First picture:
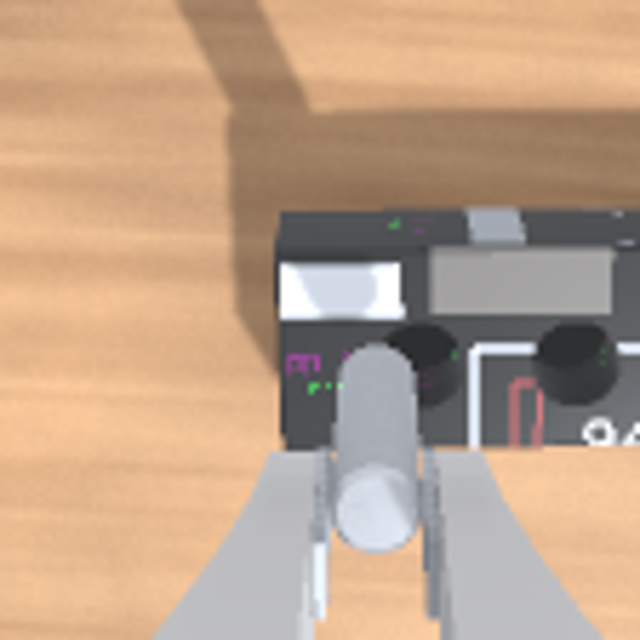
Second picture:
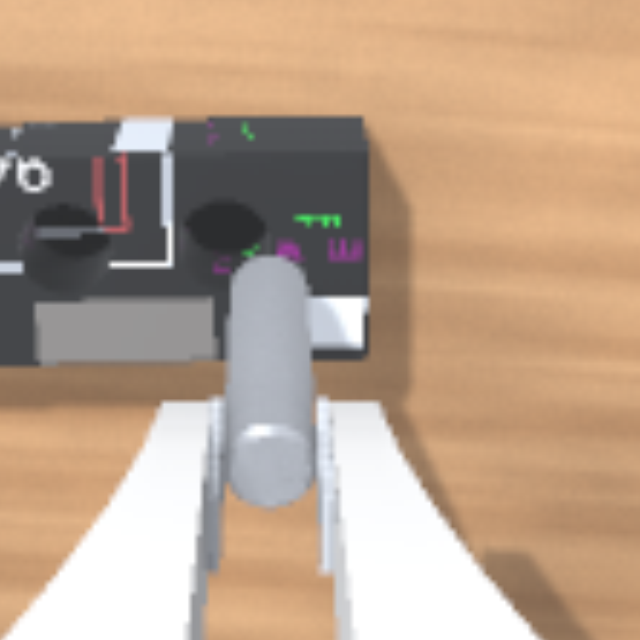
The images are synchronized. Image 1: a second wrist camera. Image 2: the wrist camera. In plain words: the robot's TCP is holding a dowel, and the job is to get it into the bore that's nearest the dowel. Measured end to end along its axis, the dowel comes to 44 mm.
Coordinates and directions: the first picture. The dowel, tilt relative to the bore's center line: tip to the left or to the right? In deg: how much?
0.0°
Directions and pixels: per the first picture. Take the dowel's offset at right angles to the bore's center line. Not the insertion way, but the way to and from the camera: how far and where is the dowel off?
2 mm too close to the camera
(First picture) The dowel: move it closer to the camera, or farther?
Farther
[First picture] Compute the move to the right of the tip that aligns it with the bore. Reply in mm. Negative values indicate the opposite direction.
5
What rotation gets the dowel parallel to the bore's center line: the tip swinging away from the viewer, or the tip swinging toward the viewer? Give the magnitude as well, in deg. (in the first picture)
3.7° toward
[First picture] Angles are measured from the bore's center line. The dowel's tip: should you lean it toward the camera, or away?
toward
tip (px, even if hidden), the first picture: (376, 379)
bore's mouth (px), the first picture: (420, 366)
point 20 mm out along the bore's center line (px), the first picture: (424, 425)
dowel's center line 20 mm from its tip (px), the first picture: (376, 432)
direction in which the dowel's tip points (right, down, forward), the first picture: [0.01, -0.38, 0.92]
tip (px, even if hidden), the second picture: (269, 288)
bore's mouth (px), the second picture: (224, 245)
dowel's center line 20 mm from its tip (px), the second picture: (269, 361)
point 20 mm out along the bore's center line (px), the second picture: (220, 300)
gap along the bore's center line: 10 mm
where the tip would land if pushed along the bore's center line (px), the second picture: (268, 261)
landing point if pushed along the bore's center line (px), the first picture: (376, 351)
